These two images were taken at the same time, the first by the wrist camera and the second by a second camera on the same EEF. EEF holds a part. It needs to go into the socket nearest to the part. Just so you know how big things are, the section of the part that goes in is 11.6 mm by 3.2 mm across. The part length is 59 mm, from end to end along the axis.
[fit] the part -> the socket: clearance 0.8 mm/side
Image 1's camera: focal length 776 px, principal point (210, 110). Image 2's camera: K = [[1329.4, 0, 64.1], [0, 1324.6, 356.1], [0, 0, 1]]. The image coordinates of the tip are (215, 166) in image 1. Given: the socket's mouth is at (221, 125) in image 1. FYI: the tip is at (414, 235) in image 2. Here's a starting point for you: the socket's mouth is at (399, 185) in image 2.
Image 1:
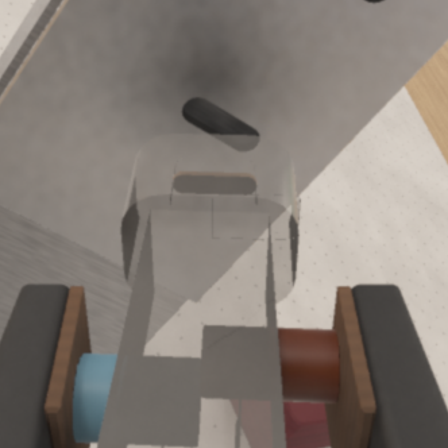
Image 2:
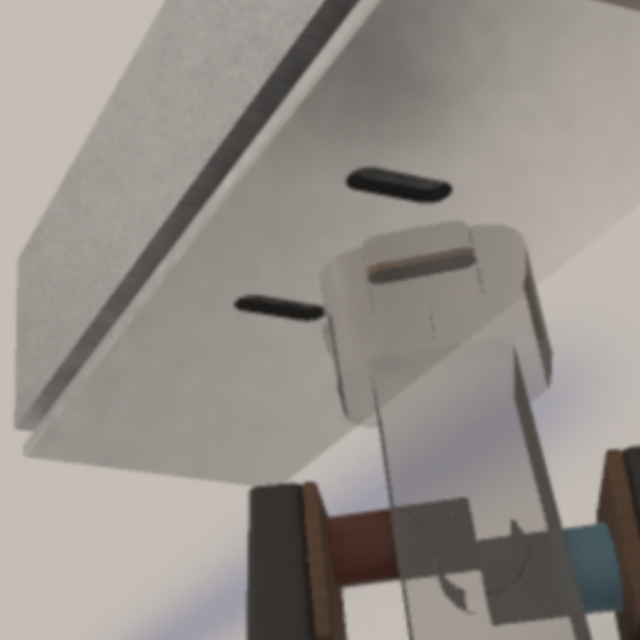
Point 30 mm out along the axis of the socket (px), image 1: (224, 263)
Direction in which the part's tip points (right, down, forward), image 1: [0.05, -0.52, 0.85]
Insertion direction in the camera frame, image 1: [0.00, -0.52, 0.85]
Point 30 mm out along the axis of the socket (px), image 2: (432, 424)
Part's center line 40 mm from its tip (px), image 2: (484, 583)
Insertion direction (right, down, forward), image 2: [0.00, -0.89, 0.46]
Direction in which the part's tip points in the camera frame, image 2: [-0.05, -0.88, 0.47]
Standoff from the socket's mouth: 0.0080 m
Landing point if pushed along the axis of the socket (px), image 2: (405, 175)
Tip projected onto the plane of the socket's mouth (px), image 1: (215, 135)
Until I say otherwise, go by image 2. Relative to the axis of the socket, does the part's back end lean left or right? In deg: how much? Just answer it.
Right, 2.6 degrees
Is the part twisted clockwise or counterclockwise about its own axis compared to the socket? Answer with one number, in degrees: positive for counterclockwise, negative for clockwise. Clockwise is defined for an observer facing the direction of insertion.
+35.0
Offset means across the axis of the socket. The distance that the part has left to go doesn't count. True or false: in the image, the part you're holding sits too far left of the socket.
False
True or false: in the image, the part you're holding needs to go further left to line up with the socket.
True
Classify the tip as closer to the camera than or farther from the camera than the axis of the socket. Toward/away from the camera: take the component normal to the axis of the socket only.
Closer
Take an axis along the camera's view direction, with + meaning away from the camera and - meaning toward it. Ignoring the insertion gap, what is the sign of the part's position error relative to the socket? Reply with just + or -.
-
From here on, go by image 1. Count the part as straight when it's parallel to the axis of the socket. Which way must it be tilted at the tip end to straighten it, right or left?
left
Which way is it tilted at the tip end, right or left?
right
